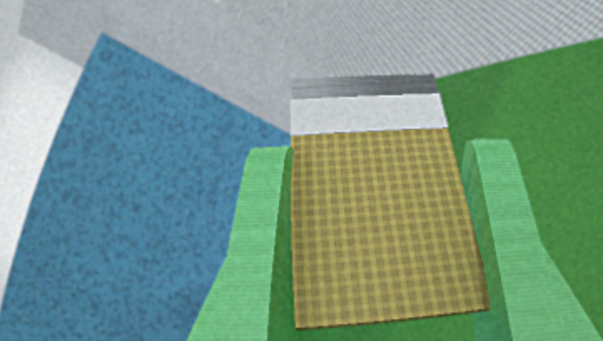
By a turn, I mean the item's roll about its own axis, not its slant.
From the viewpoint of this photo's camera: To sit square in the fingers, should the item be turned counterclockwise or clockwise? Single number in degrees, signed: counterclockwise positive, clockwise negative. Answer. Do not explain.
3.9
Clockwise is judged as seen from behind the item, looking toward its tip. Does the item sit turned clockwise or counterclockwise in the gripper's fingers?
Clockwise
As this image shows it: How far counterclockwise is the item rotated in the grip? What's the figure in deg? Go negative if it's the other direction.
-3.9
